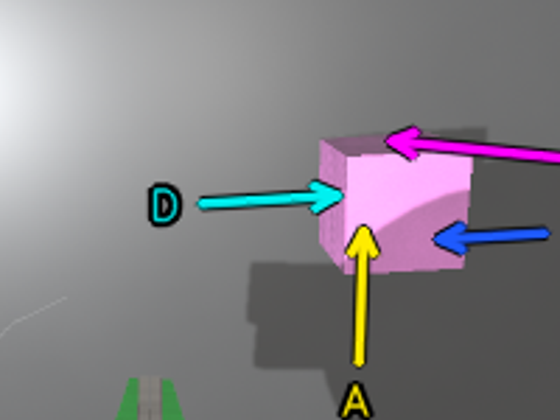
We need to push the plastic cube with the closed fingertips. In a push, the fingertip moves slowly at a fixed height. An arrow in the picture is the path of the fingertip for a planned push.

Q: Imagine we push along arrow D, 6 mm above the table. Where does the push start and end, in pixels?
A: From (202, 203) to (336, 195)

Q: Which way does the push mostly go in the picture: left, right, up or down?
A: right

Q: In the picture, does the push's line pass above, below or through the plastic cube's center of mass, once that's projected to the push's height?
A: Through it

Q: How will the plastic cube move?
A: It slides along with almost no turn.
